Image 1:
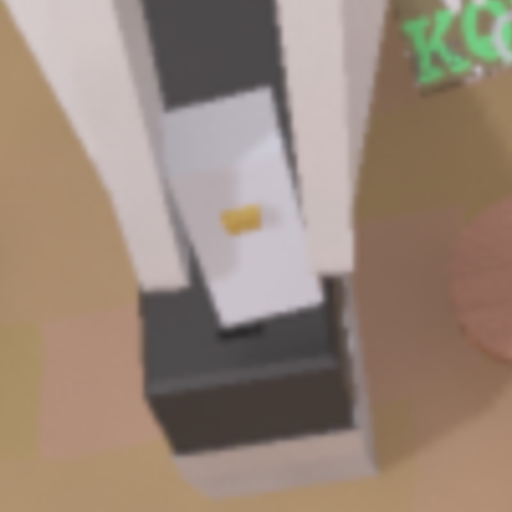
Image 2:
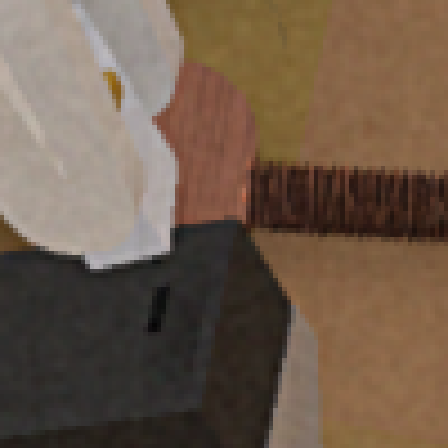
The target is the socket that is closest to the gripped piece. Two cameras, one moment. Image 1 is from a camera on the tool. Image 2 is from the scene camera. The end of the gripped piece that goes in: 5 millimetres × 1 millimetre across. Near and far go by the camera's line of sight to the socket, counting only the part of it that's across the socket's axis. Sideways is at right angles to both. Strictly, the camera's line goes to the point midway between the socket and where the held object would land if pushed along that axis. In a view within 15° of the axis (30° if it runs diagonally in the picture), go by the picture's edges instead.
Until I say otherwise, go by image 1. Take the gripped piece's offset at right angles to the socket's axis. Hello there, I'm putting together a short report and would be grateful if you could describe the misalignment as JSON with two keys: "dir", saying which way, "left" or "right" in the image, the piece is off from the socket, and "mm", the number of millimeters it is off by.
{"dir": "right", "mm": 4.7}
